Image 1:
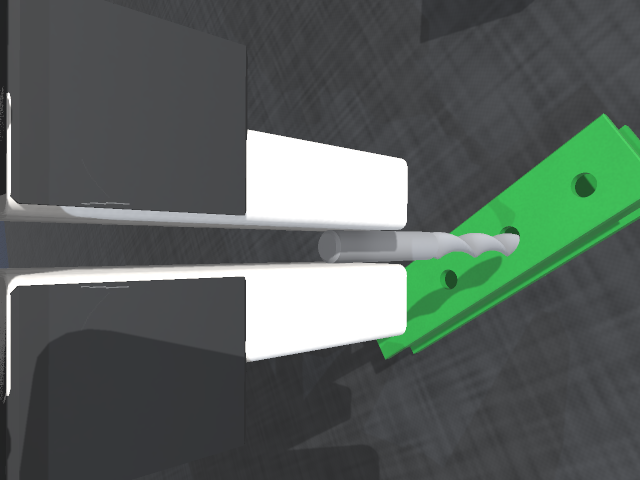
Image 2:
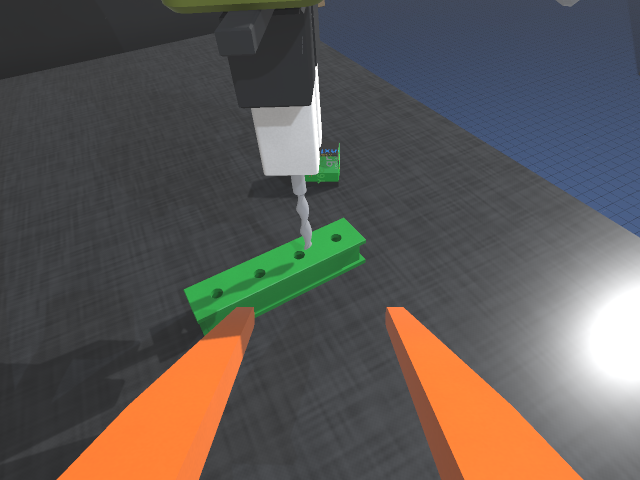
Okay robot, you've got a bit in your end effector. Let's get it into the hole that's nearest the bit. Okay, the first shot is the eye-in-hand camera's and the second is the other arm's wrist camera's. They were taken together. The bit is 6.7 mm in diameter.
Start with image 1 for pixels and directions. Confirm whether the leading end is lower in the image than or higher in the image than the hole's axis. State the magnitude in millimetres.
Lower, 2 mm

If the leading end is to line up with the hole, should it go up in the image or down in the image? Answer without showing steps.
Up
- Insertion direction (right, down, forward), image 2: [0.06, 0.71, 0.70]
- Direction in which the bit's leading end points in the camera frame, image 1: [0.76, -0.01, 0.65]

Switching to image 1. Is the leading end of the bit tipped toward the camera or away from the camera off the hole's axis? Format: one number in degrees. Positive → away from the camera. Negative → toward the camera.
-1
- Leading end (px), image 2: (307, 246)
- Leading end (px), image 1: (512, 244)
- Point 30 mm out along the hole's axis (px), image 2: (293, 217)
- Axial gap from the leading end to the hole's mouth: 10 mm
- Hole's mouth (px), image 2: (299, 255)

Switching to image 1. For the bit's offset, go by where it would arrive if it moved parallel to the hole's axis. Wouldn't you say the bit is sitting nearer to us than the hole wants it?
Yes
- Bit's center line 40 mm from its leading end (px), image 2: (300, 191)
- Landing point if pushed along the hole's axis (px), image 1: (529, 245)
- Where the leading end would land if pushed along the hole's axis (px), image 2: (309, 258)
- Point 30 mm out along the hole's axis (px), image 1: (455, 234)

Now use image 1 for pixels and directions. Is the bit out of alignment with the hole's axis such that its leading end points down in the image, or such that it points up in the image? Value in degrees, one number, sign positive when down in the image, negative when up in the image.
-1
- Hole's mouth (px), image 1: (509, 237)

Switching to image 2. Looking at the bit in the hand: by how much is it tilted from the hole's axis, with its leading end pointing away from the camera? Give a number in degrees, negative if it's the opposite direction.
1

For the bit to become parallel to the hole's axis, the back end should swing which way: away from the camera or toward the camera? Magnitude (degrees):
Away, 1 degree

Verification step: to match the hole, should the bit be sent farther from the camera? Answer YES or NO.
YES

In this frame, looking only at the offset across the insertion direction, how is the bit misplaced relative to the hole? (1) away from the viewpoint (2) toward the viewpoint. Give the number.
2
